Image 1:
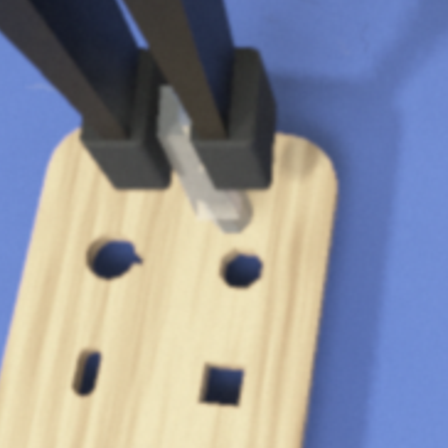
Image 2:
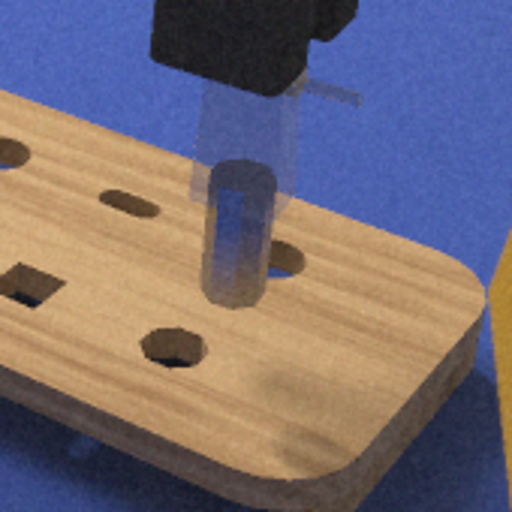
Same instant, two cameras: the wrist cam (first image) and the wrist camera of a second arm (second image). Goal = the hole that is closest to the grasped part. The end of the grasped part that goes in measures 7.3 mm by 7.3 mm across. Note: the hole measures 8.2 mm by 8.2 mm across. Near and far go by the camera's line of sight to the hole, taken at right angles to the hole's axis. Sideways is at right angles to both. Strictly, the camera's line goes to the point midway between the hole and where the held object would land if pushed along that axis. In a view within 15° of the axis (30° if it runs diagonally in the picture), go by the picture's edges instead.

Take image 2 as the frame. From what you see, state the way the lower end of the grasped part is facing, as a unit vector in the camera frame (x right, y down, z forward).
[-0.05, 0.90, 0.44]
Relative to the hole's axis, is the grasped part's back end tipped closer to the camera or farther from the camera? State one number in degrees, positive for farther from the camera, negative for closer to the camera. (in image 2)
0
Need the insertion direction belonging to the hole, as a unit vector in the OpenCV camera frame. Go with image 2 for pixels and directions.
[-0.05, 0.90, 0.44]
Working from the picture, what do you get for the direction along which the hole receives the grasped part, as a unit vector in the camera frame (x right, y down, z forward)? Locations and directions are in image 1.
[0.00, 0.36, 0.93]
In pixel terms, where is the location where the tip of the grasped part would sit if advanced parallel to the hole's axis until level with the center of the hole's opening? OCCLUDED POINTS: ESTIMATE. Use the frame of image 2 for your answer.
(224, 364)
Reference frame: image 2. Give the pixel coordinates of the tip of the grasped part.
(232, 291)
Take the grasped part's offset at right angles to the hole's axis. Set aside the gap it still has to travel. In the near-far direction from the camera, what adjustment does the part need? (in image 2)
Move it farther from the camera.
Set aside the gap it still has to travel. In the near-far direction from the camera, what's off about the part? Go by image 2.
It's too near the camera.
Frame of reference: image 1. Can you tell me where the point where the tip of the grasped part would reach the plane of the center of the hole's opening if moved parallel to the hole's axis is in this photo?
(243, 233)
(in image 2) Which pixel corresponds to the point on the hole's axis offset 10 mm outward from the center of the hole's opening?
(180, 279)
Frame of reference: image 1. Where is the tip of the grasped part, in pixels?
(233, 215)
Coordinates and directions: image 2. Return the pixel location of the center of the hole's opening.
(174, 347)
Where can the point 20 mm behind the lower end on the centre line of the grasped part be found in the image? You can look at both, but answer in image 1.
(213, 176)
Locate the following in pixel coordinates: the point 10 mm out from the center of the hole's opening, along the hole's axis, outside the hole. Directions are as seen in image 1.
(231, 252)
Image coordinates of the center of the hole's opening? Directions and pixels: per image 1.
(241, 267)
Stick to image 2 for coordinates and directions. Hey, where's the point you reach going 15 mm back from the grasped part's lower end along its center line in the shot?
(242, 184)
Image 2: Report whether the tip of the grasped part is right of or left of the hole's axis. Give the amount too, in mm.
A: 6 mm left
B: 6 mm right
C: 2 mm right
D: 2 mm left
B
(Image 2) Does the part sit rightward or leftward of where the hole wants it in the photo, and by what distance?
Rightward, 6 mm
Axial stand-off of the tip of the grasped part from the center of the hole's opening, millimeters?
11 mm
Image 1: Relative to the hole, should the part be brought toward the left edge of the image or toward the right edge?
It should be brought toward the left edge.
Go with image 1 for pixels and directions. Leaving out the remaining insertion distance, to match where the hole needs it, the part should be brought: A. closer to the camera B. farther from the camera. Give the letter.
A
